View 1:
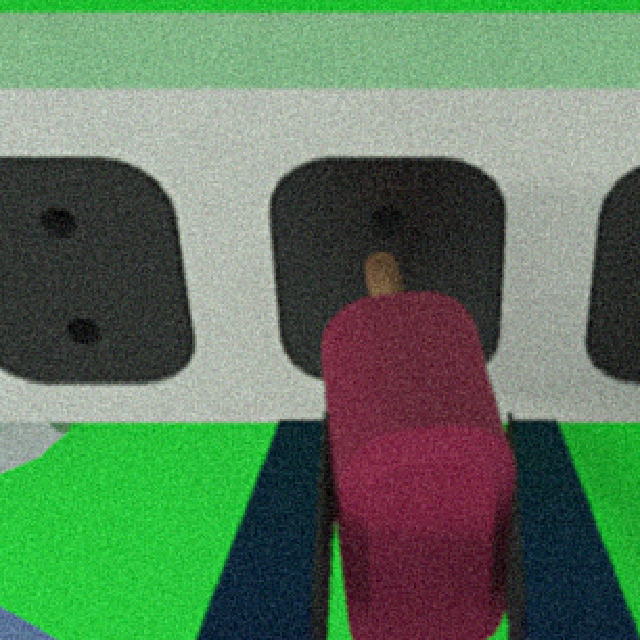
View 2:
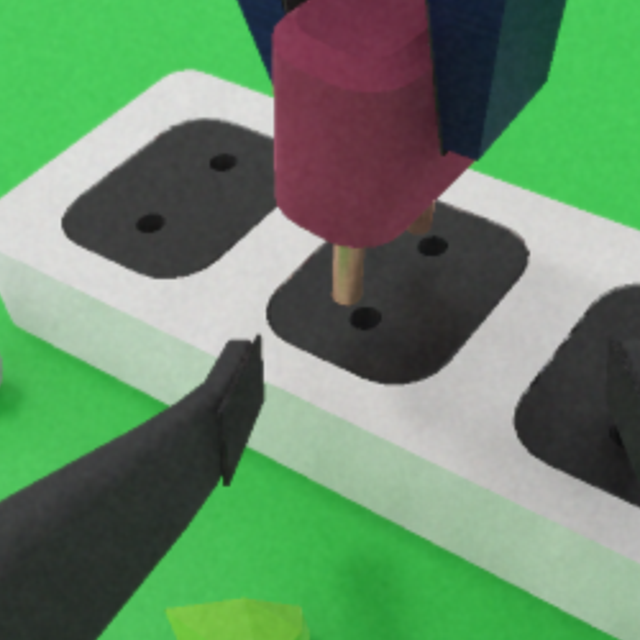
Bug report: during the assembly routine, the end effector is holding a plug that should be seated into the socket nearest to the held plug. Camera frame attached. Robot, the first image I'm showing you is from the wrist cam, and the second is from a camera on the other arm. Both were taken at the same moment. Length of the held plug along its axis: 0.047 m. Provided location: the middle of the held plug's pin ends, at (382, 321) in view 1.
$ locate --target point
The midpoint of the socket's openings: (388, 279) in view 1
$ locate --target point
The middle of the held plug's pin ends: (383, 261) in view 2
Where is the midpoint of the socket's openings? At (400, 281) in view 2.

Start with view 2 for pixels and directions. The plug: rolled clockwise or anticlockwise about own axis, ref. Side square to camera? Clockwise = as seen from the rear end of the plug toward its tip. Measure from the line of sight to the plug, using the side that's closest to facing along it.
Clockwise

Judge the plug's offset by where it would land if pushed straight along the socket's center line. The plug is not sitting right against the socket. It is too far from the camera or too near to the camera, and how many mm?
Too near to the camera, by 1.6 mm.

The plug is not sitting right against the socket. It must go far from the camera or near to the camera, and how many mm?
Far from the camera, by 1.6 mm.

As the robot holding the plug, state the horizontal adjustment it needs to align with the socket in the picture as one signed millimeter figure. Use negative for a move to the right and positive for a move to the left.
-2.3 mm

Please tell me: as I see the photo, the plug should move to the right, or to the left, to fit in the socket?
To the right

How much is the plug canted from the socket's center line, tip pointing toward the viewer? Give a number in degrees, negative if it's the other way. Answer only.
-3

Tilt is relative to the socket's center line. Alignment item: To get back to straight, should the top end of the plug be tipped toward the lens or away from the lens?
The top end should be tipped 3° away from the lens.

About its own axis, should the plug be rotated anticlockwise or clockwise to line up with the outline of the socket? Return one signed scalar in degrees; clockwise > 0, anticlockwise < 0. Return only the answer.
0

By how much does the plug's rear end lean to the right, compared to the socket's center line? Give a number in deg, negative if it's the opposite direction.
8

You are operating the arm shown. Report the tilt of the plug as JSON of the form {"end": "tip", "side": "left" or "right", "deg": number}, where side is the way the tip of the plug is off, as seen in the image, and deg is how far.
{"end": "tip", "side": "left", "deg": 8}
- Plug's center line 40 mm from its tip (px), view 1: (422, 528)
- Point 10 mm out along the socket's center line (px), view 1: (387, 324)
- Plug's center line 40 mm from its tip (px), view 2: (403, 32)
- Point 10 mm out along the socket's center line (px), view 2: (395, 232)
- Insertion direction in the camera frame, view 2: [0.04, 0.66, 0.75]
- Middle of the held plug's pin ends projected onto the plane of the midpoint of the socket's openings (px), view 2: (385, 289)
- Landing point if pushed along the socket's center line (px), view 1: (383, 294)

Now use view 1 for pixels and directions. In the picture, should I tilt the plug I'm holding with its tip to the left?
No
